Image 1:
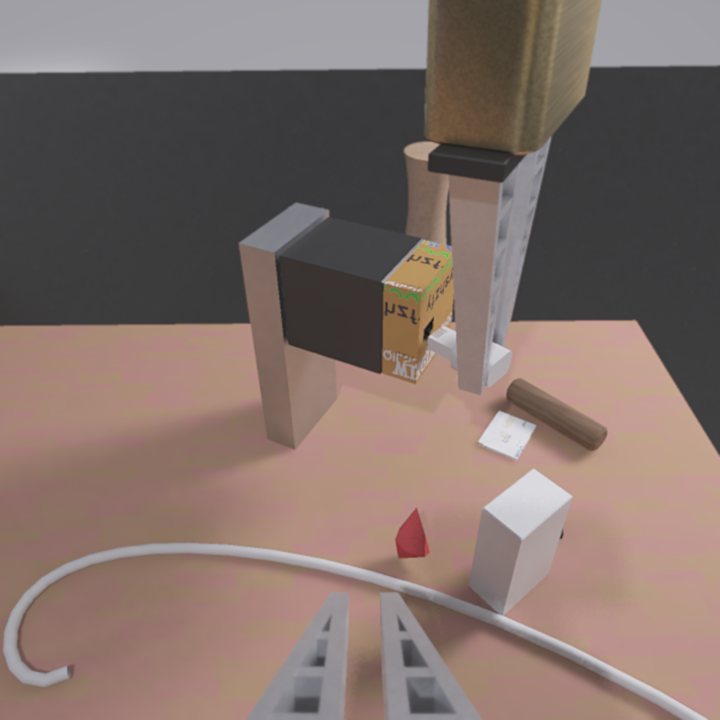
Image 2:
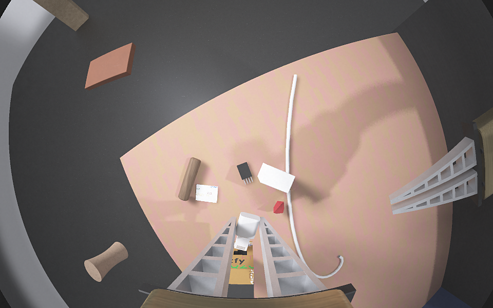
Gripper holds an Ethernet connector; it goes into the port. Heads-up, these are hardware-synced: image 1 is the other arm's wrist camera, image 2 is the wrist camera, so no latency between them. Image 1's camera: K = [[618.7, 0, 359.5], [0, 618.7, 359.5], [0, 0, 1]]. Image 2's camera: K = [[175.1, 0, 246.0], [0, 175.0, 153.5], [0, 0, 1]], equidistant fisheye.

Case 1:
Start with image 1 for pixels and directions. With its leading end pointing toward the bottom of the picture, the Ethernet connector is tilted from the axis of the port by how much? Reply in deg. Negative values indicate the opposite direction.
-9
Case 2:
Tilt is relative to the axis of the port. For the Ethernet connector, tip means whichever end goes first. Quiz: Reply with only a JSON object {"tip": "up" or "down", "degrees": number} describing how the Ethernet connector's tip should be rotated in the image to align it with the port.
{"tip": "down", "degrees": 9}
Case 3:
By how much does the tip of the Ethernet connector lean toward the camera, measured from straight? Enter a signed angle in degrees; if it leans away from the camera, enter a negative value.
-12°
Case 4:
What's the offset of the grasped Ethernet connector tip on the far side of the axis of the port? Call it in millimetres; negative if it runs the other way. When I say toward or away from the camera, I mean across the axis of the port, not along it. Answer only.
2.2
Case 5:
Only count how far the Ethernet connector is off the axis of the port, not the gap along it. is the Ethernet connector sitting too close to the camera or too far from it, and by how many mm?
too far from the camera, 2.2 mm
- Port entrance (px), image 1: (428, 329)
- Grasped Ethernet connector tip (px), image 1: (435, 337)
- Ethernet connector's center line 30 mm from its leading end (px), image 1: (490, 364)
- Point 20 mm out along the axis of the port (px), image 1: (470, 340)
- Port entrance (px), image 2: (240, 252)
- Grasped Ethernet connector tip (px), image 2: (240, 248)
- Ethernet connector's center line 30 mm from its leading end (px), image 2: (248, 220)
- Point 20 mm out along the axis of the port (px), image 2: (240, 234)
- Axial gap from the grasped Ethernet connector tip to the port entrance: 3.5 mm
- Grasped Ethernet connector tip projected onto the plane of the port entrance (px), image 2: (240, 251)
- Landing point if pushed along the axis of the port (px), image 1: (428, 335)
